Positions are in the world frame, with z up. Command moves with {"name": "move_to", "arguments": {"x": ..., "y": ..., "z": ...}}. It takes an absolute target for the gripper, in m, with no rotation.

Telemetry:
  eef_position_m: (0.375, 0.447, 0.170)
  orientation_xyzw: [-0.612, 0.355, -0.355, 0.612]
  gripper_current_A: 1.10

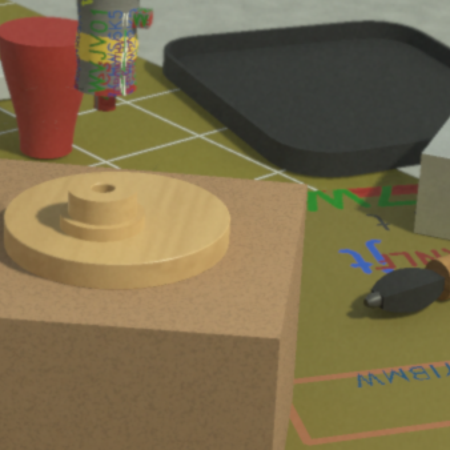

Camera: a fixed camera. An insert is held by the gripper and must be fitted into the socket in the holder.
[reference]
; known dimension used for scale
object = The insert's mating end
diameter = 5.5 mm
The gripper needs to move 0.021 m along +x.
{"name": "move_to", "arguments": {"x": 0.396, "y": 0.447, "z": 0.170}}
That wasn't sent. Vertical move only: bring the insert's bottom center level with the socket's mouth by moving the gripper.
{"name": "move_to", "arguments": {"x": 0.375, "y": 0.447, "z": 0.150}}
